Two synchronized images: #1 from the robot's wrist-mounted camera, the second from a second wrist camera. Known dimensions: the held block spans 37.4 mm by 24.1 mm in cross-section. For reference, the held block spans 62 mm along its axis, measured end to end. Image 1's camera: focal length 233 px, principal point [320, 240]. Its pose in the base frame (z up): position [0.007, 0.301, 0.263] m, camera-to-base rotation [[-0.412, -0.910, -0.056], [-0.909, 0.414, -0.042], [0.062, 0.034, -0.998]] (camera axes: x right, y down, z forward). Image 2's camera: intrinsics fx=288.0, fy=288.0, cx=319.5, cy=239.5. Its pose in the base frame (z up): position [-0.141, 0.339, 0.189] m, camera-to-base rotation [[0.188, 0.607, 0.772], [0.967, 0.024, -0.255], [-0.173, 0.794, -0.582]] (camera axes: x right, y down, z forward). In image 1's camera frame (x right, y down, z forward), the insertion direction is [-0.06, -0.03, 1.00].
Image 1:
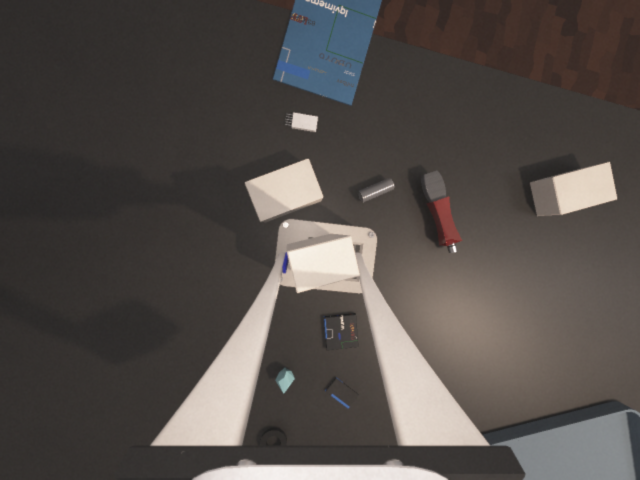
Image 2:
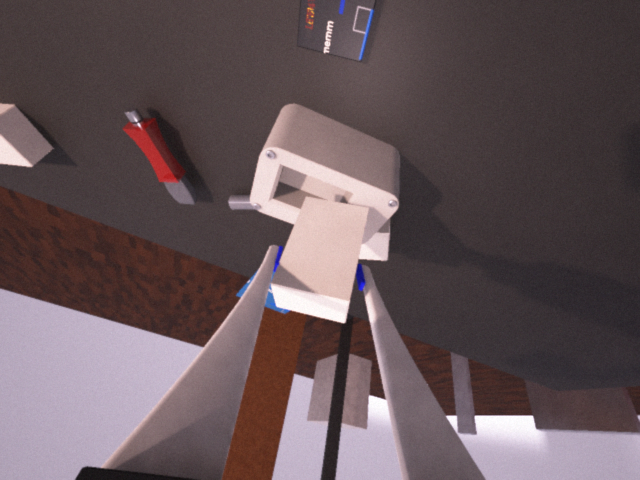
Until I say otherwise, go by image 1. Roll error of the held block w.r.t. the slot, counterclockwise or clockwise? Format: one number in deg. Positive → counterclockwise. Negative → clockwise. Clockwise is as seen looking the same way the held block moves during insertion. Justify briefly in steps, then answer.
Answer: Across its tip, its midline runs from [291, 258] to [333, 247]
Matched to the slot, that would run from [290, 250] to [333, 255]
So it's rolled about 20° counterclockwise
Final answer: 20
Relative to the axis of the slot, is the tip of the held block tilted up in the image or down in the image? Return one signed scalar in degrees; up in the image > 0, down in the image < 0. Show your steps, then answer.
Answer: Tip at [312, 252]
50 mm back along its center line: [321, 261]
If it were straight, that would be at [314, 260]
The difference has a component of 1.2 px down in the image
At about 1.63 px/mm, that's 1.2 / 1.63 = 0.7 mm
Its back end leans asin(0.7 / 50) = 1° that way, so its tip points up in the image
Final answer: 1
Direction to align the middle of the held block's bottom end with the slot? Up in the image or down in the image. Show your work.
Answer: Tip at [312, 252], slot at [333, 259]
Gap along the axis ≈ 1.9 mm
Pushed straight in, it lands at [312, 252]
Its miss has a component of 7.1 px up in the image
Scale that way ≈ 1.19 px/mm
Offset = 7.1 / 1.19 = 6.0 mm
Final answer: down
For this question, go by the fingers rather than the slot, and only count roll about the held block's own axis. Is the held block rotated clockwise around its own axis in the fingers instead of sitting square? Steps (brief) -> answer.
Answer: Across its tip, its midline runs from [291, 258] to [333, 247]
Square in the fingers, that would run from [290, 253] to [333, 252]
So it's rolled about 13° counterclockwise
Final answer: no
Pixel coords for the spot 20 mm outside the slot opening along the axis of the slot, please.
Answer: [337, 262]
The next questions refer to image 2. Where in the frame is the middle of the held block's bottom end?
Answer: [336, 215]
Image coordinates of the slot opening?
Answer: [310, 198]
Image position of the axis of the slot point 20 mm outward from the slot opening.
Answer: [303, 224]
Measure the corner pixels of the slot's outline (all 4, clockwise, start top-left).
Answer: [282, 167], [353, 195], [334, 224], [271, 201]
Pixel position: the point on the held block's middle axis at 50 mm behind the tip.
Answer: [315, 284]
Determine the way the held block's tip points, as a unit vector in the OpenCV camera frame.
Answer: [0.25, -0.76, 0.60]
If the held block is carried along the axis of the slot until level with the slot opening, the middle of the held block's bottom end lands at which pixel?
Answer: [336, 213]
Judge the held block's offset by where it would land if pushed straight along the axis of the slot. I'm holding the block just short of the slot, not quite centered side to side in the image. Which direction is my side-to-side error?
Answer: Rightward.
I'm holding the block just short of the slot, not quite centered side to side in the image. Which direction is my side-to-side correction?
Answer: Leftward.
